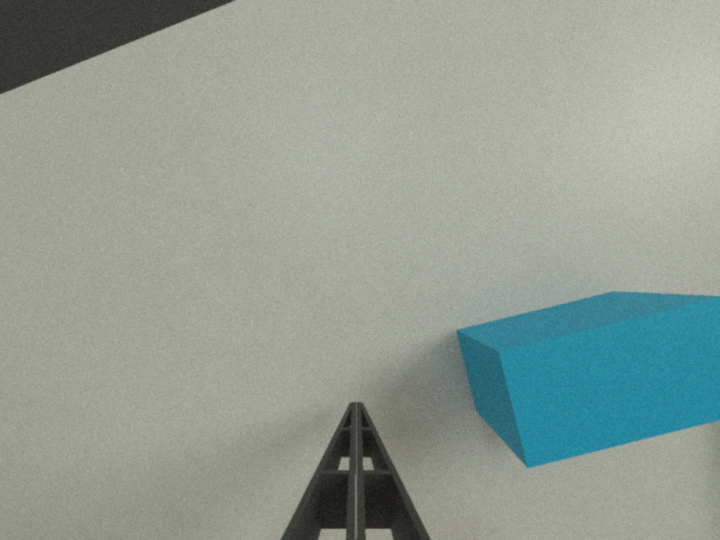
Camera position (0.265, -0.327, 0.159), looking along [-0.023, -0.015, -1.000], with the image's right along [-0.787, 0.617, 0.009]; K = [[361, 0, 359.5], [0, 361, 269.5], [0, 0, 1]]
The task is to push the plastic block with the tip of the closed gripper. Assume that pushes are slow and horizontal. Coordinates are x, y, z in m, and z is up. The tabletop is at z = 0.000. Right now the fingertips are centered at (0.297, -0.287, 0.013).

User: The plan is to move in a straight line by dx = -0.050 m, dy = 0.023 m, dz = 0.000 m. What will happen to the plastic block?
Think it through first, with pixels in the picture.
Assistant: The push goes from (356, 408) to (489, 374).
In the picture, it goes mostly right.
The center of mass is at (578, 363). Projected to the push's height, it's at (562, 357).
The push's line passes through the center of mass.
Pushing right, through the center of mass, slides it with almost no turn.
Answer: It slides along with almost no turn.
